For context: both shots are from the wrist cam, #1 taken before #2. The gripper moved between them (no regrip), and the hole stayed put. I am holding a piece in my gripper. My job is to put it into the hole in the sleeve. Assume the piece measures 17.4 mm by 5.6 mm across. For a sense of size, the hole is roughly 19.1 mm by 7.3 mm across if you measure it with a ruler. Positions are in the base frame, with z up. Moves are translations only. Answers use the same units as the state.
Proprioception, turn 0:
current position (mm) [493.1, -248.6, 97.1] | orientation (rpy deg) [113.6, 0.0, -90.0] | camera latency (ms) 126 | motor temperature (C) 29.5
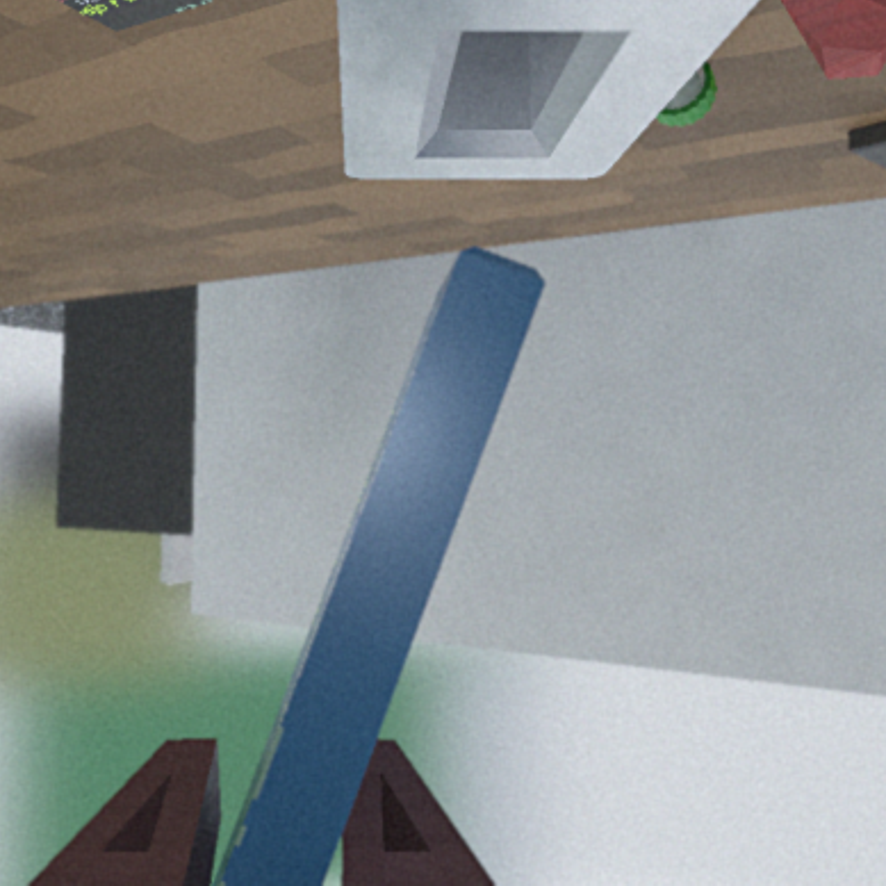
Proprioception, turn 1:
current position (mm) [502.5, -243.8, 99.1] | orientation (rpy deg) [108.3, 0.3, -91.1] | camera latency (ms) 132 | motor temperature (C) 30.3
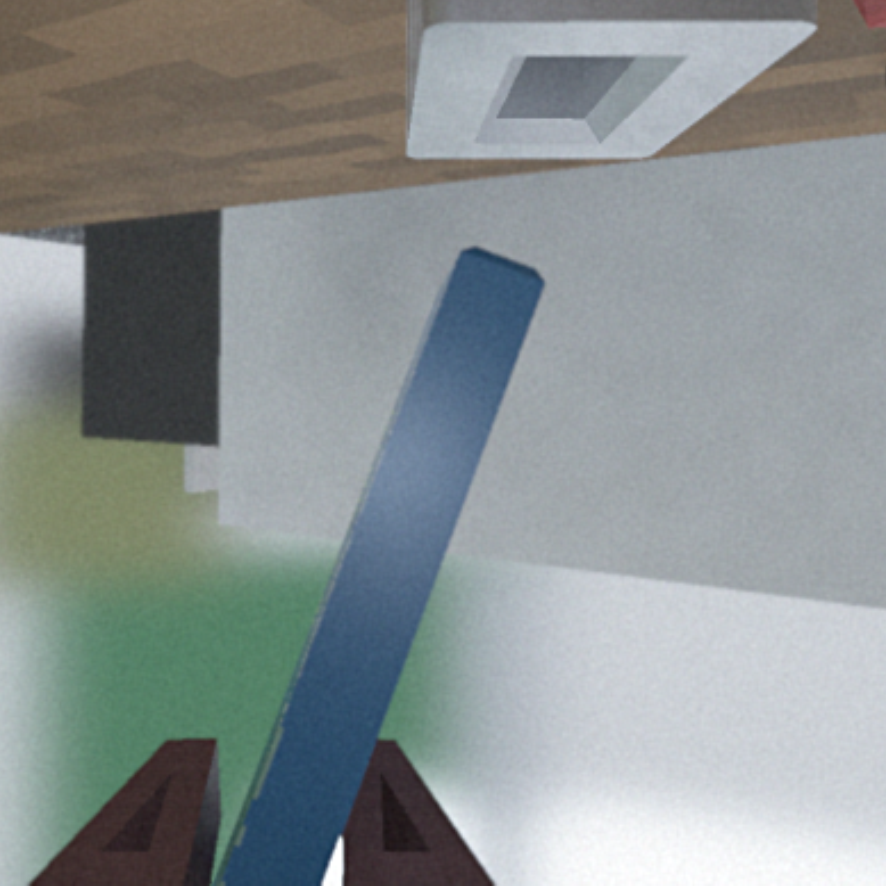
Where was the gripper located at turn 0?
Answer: [493.1, -248.6, 97.1]
